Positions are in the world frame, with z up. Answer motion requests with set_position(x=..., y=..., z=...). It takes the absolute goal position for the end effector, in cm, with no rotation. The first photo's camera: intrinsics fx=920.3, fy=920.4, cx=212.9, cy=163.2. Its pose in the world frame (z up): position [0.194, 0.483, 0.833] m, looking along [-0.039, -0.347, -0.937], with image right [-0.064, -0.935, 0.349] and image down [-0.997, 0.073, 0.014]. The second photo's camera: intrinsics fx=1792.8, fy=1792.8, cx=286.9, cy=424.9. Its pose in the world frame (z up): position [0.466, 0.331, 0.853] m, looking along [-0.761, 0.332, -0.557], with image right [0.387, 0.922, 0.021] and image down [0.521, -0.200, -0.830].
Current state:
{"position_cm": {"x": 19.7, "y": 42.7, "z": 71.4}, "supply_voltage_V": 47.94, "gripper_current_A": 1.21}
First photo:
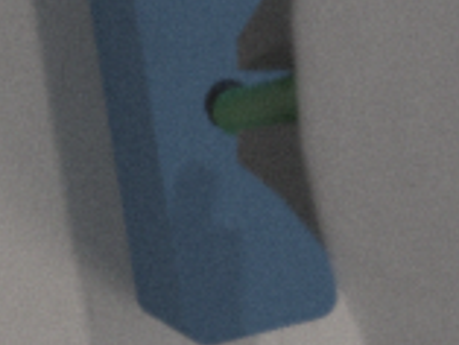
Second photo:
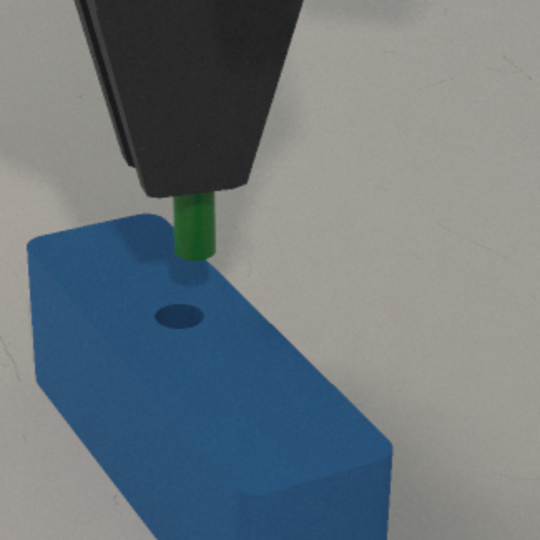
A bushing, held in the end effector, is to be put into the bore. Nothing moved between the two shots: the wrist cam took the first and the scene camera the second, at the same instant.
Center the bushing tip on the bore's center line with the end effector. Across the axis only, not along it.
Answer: set_position(x=19.9, y=42.3, z=71.4)
